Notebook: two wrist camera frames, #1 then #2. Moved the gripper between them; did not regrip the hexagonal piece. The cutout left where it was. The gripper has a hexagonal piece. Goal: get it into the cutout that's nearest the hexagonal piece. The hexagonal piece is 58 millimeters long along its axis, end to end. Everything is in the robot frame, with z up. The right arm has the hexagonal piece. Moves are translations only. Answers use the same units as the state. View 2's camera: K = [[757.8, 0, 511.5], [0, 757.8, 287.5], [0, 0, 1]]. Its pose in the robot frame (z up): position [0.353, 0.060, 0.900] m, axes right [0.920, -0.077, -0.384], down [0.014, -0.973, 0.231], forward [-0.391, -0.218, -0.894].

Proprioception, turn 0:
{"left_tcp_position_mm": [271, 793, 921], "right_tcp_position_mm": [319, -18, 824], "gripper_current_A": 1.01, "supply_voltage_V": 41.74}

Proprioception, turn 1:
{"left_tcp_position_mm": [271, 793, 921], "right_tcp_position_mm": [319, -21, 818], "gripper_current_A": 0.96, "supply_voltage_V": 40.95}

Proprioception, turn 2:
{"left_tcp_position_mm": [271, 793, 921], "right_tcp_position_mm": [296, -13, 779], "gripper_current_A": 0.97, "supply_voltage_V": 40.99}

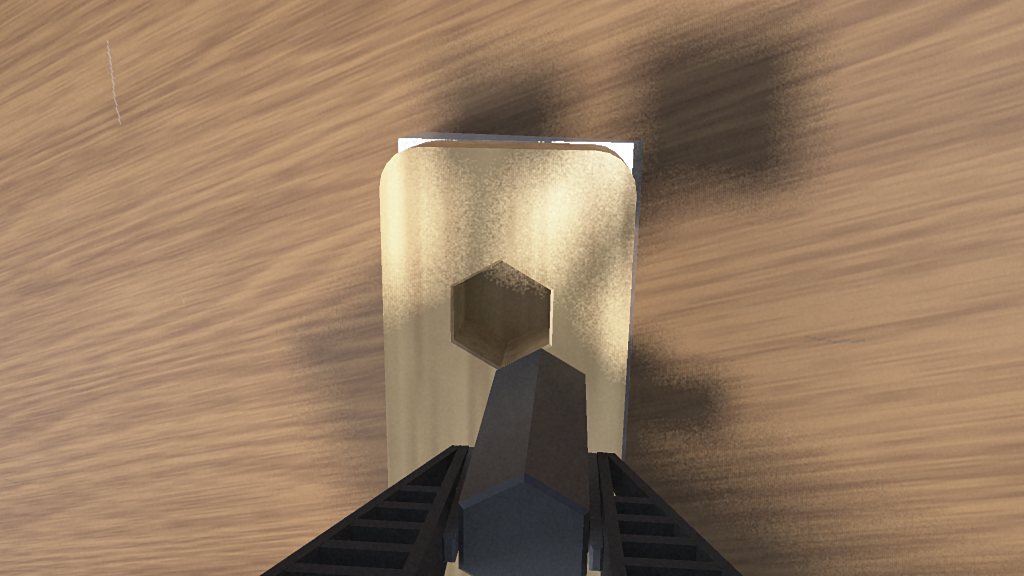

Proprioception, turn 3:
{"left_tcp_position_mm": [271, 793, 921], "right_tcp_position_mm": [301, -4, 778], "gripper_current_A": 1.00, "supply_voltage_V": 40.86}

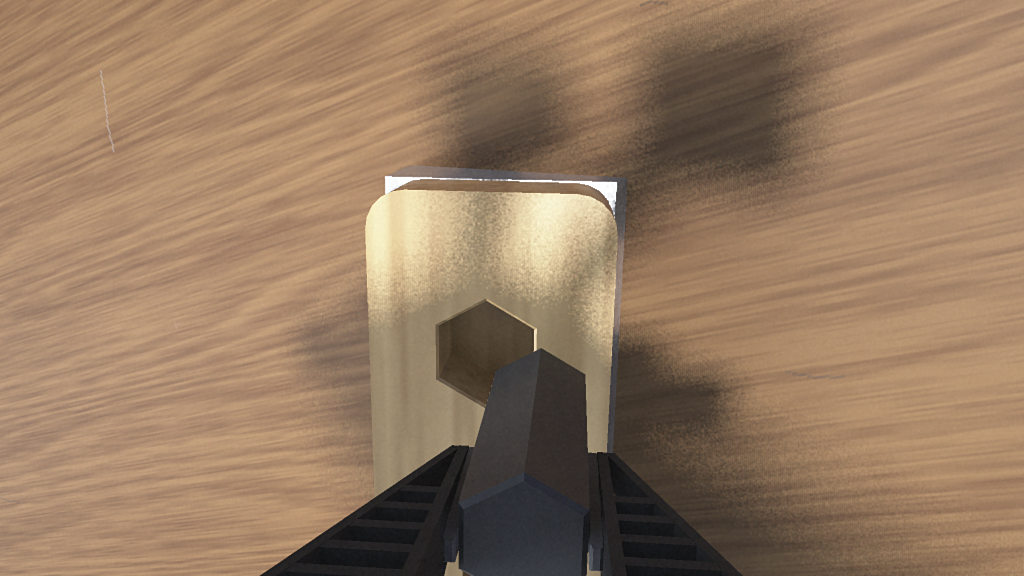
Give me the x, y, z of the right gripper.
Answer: [301, -4, 778]
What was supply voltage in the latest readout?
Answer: 40.86 V
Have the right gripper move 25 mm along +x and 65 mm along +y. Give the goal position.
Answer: [326, 61, 778]
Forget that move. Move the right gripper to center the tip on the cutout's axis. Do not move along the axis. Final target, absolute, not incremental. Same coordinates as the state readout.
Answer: [289, 3, 782]
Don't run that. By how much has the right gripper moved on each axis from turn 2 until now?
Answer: [5, 9, -1]
